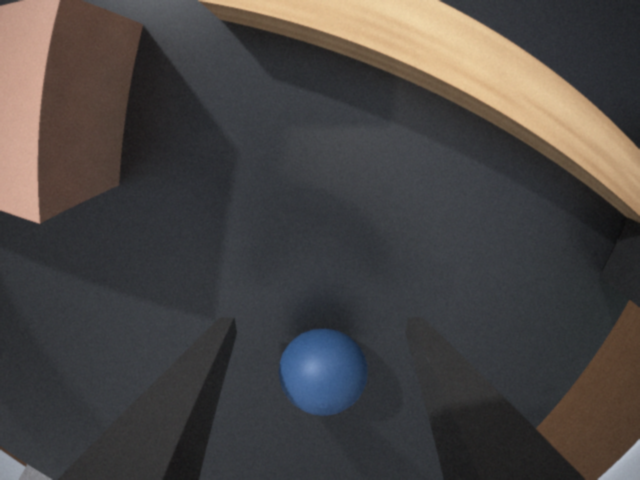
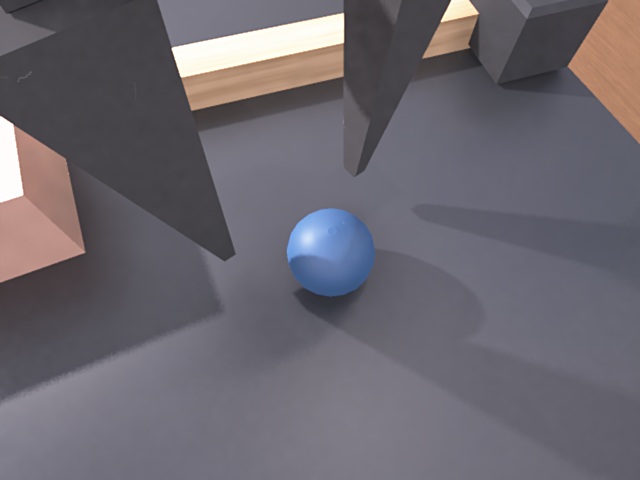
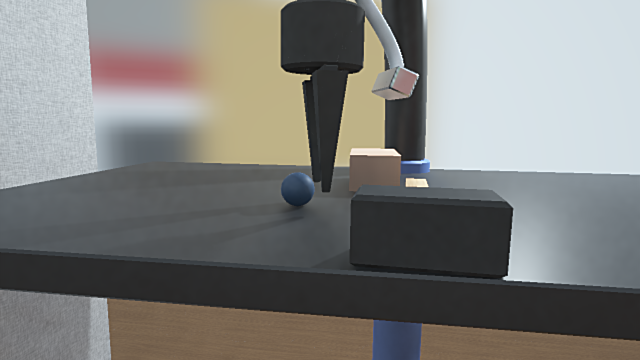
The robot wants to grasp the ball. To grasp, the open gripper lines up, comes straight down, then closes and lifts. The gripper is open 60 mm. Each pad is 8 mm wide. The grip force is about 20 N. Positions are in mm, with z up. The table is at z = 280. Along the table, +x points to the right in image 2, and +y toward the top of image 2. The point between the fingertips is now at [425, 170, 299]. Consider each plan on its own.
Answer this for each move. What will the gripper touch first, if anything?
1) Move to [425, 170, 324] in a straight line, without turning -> Nothing
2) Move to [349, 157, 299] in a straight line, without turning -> Nothing
